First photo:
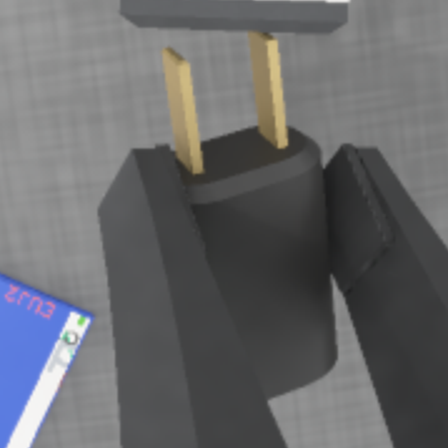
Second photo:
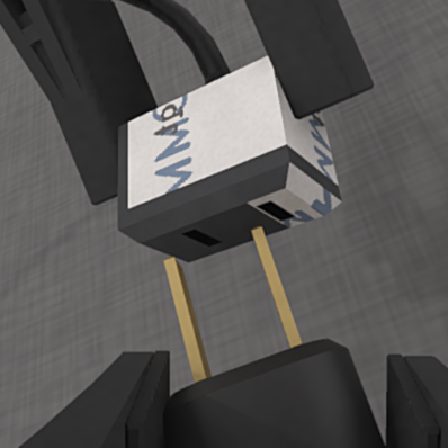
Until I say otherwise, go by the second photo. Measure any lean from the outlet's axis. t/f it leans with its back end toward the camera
false
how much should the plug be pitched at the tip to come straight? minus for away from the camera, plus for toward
-3.8°
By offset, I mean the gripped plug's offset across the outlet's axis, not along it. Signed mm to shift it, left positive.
-3.6 mm
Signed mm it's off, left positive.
3.6 mm
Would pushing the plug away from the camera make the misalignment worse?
Yes
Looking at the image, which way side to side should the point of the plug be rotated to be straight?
Right
